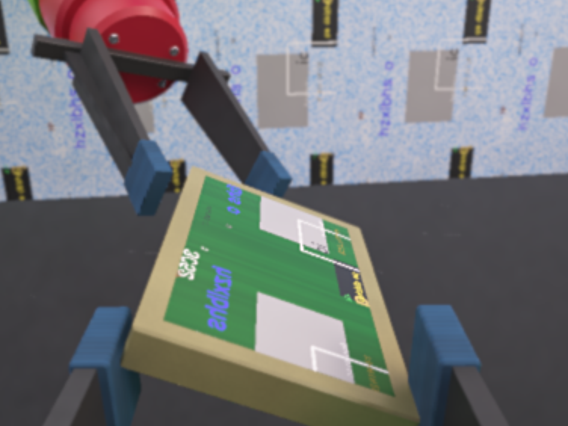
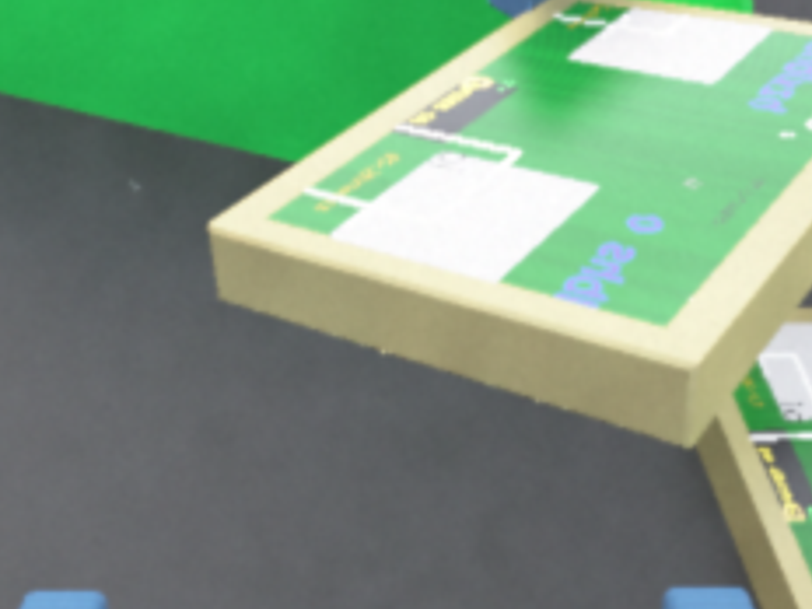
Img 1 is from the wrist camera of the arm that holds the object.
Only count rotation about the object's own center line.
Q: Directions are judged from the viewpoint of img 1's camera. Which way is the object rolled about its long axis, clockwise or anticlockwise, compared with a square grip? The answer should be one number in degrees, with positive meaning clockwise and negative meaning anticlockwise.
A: 23
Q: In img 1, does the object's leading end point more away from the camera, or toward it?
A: away
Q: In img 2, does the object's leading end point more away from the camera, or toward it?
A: toward
